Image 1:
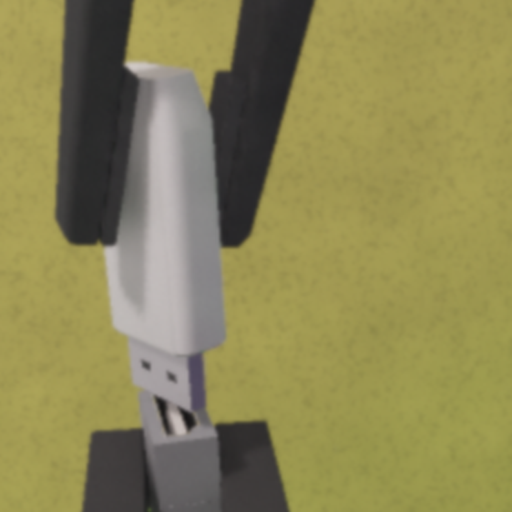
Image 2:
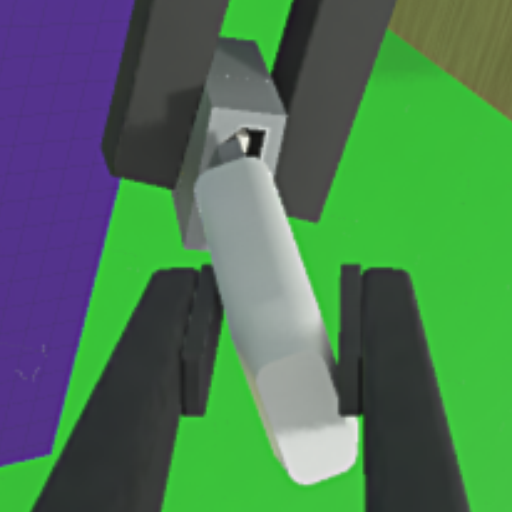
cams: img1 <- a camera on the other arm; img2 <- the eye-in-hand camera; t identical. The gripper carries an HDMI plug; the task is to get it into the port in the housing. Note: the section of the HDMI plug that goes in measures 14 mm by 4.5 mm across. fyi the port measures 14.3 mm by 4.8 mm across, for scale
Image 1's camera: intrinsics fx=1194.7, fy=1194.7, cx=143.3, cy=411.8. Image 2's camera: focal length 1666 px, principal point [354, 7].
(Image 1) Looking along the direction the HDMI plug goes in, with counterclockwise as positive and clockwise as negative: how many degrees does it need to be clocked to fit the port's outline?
-28.5°

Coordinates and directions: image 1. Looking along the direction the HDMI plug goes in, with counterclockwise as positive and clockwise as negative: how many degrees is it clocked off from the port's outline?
28.5°

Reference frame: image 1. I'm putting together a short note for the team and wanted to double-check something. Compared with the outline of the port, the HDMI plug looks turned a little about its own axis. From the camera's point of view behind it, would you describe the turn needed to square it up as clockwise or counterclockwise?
Clockwise
